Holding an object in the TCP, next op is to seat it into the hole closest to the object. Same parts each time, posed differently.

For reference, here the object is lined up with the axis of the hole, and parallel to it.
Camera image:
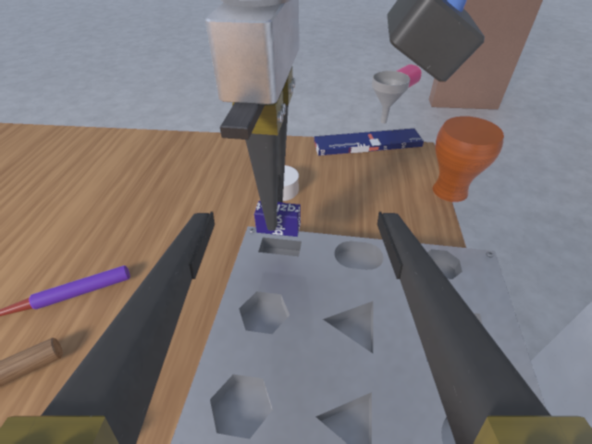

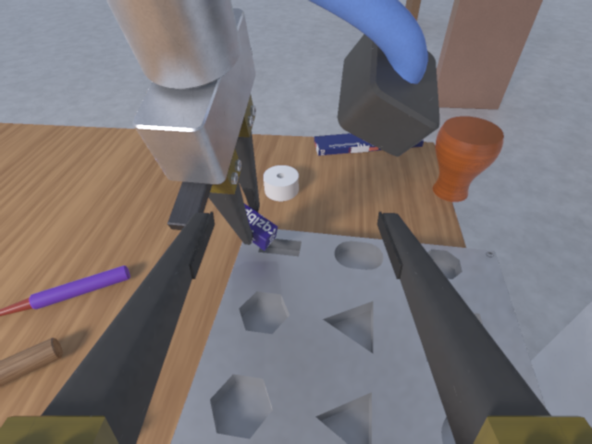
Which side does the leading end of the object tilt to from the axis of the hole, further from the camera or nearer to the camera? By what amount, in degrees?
further, 20°
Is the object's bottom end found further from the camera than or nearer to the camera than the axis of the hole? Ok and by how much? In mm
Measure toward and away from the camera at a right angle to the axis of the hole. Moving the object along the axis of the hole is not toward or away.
further, 6 mm
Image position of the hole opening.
(280, 246)
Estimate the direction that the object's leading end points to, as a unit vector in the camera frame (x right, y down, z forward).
[-0.13, 0.44, 0.89]

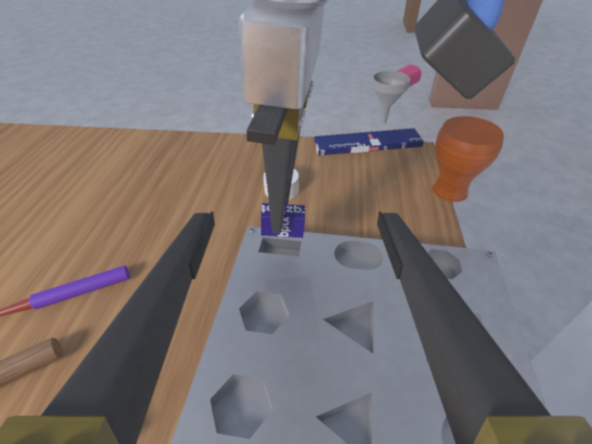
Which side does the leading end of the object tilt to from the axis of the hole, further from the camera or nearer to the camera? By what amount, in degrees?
further, 1°
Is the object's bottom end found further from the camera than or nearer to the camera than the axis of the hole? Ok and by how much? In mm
nearer, 3 mm
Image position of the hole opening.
(280, 246)
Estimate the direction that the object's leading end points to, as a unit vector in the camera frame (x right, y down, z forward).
[-0.06, 0.70, 0.71]

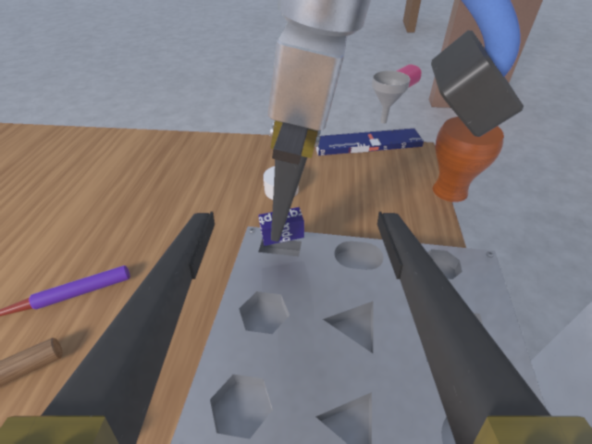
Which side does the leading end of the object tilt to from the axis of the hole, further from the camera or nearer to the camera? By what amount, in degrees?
further, 5°
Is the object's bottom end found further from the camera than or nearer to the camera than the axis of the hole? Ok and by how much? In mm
nearer, 1 mm
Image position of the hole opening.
(280, 246)
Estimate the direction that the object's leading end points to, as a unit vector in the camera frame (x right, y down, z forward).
[0.02, 0.65, 0.76]

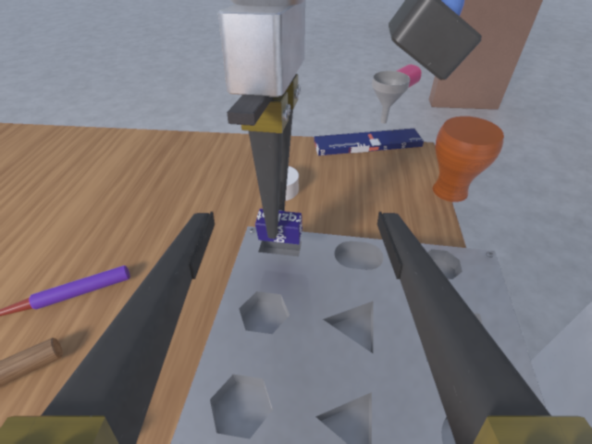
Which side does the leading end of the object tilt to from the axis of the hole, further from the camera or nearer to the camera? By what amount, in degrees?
further, 7°
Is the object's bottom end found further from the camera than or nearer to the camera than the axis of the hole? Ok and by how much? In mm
nearer, 3 mm
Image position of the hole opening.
(280, 246)
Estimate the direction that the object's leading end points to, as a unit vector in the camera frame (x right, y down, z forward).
[0.04, 0.62, 0.79]
